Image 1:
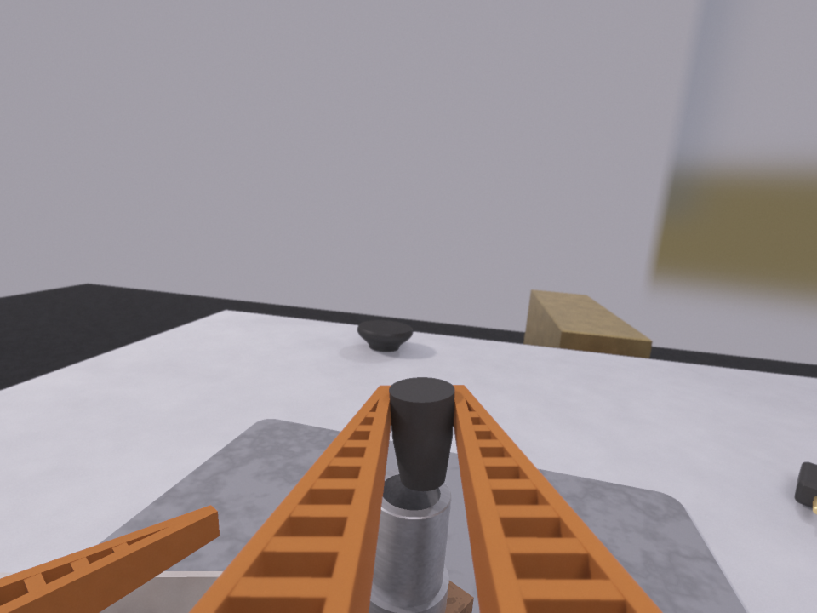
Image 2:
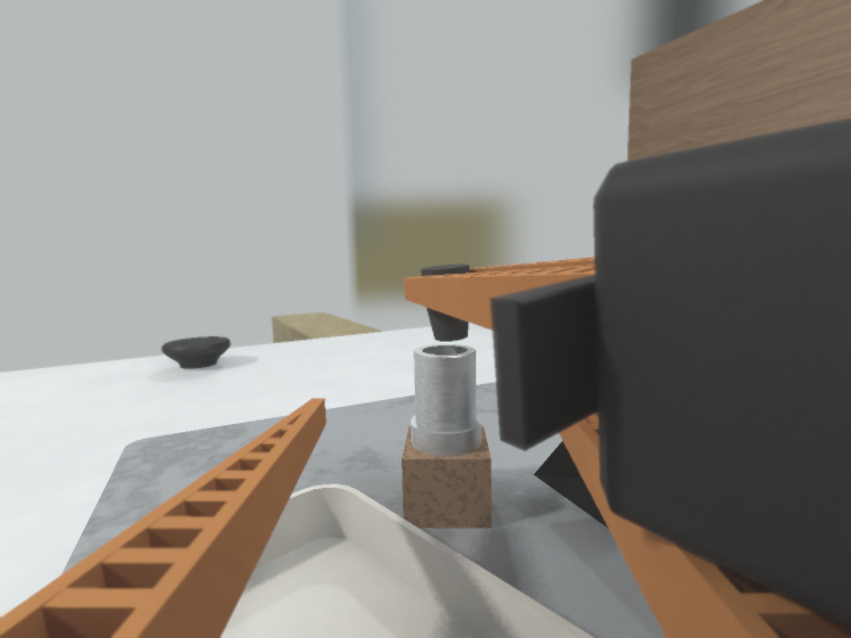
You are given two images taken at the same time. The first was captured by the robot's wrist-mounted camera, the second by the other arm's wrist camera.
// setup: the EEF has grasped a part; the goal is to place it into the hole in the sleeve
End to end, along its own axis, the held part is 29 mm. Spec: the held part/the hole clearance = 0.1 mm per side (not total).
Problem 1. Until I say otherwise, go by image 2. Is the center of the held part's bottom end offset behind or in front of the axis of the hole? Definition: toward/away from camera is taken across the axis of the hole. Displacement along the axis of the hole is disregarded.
Behind

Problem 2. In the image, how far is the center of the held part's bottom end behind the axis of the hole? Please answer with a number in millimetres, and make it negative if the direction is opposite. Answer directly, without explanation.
2

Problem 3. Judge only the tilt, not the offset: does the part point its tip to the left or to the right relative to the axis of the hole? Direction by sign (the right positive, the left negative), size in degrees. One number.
4

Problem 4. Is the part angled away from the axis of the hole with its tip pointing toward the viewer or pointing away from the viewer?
Away
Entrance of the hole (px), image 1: [410, 490]
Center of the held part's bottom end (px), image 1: [422, 477]
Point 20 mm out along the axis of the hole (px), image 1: [415, 430]
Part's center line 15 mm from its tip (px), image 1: [422, 432]
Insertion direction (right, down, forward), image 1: [-0.08, 0.98, 0.20]
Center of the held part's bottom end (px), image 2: [451, 337]
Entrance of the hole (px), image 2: [444, 350]
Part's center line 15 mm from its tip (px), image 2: [447, 301]
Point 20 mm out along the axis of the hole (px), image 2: [443, 300]
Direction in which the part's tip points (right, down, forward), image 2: [0.10, 0.98, 0.19]
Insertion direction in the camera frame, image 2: [0.02, 0.99, 0.13]
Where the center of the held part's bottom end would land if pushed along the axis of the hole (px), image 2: [451, 348]
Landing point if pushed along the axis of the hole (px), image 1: [421, 492]
